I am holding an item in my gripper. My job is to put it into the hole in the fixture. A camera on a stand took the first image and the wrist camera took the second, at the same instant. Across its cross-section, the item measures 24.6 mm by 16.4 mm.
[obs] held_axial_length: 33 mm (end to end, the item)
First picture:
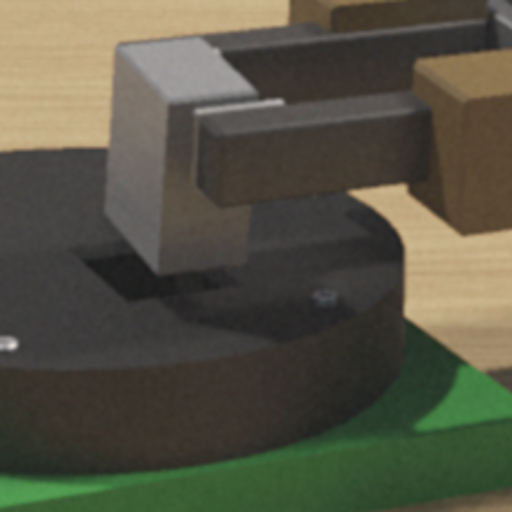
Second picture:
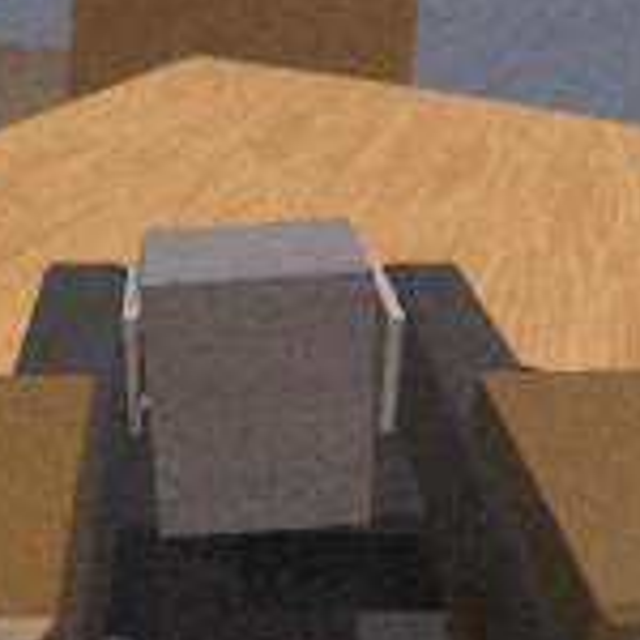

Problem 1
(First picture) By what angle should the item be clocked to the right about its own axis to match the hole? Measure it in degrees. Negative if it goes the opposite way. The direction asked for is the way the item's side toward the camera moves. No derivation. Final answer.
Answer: 0
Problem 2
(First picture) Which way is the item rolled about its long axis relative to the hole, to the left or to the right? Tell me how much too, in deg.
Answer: 0°
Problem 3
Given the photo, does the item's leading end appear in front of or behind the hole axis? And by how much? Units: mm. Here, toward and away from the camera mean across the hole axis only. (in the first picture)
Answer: In front, 10.4 mm
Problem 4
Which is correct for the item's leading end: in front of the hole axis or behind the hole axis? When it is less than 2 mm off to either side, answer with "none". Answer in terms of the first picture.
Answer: In front
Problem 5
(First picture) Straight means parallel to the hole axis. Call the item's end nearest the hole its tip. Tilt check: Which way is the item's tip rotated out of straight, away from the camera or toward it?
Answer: The tip is rotated 7° away from the camera.
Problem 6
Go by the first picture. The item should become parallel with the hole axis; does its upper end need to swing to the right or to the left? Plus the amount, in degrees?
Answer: Left, 3°
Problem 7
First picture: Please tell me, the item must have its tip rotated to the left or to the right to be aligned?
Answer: To the right.
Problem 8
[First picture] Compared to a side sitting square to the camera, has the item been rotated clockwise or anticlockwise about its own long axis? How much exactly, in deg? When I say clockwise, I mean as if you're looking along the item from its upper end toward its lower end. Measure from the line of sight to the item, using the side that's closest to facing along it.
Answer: Anticlockwise, 24°
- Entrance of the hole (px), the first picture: x=153, y=266
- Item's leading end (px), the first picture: x=174, y=240
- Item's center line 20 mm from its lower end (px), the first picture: x=181, y=135
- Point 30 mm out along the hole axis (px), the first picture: x=153, y=104
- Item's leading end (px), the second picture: x=261, y=496
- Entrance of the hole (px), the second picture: x=341, y=557
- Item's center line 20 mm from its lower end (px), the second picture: x=256, y=350
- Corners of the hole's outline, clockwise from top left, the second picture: x=236, y=515, x=426, y=521, x=454, y=601, x=243, y=597
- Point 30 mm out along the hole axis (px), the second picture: x=375, y=345
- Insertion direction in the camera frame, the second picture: [-0.06, 0.94, 0.35]
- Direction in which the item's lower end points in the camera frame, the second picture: [0.07, 0.93, 0.35]
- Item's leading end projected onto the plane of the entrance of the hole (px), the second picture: x=255, y=552
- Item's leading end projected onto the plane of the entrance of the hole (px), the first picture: x=174, y=287
